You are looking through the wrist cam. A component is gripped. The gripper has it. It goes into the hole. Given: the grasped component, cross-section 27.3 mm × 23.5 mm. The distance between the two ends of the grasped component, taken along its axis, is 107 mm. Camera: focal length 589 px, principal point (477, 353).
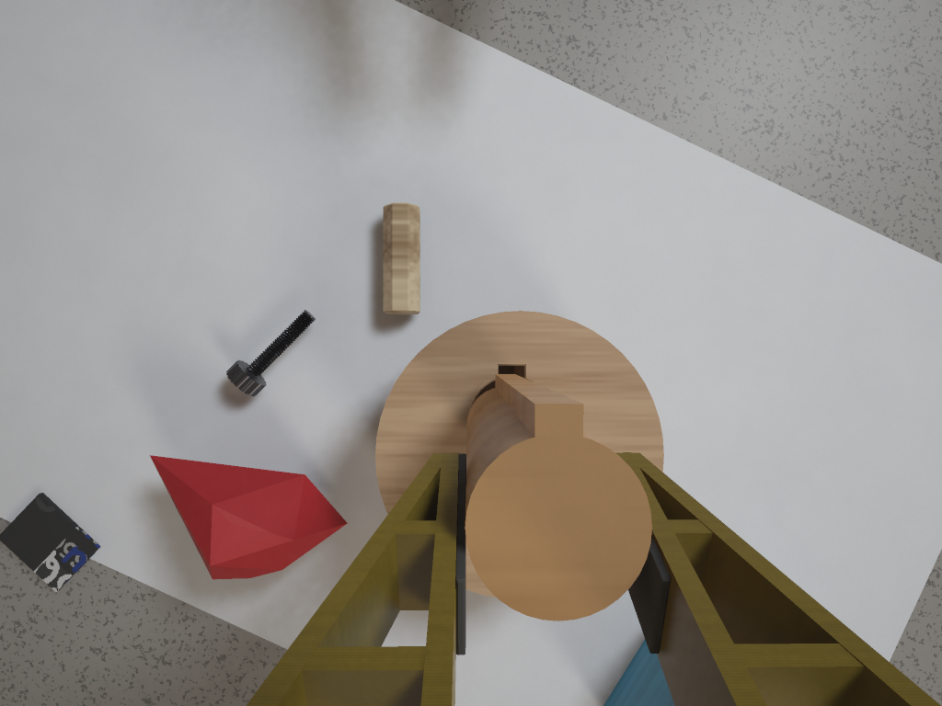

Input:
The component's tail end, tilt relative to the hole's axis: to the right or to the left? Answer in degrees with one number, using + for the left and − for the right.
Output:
0
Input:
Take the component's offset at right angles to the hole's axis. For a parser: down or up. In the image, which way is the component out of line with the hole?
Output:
down
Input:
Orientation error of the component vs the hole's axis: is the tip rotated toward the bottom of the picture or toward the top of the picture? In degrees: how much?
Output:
0°
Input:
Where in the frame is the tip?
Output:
(505, 424)
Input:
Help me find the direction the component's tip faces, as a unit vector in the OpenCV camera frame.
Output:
[-0.02, 0.00, 1.00]
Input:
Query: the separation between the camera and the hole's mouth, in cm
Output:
19.0 cm
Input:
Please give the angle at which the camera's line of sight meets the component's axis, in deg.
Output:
8°
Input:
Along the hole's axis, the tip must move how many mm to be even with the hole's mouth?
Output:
Hard to tell from nearly end-on: probably 0 to 14 mm. A side view would settle it.
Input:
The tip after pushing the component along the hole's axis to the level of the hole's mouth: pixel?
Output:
(503, 421)
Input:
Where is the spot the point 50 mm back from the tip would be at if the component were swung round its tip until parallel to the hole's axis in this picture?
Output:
(519, 451)
